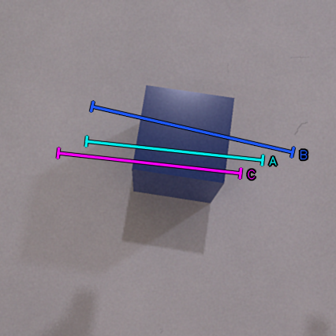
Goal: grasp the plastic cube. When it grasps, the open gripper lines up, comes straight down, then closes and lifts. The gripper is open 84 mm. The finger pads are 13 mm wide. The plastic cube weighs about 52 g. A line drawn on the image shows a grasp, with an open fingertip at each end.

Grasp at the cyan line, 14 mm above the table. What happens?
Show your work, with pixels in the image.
Open fingertips: (86, 141) and (262, 160)
Way in: clear.
The fingers overlap it by 24 mm from their tips.
Width at the pads: 38 mm
Once gripped, the pads press on it head-on.
Weight: about 52 g
Center of mass: (180, 147), 1 mm horizontally from the middle of where it's gripped
The pads can hold that.
Answer: It's held firmly, and lifts cleanly.
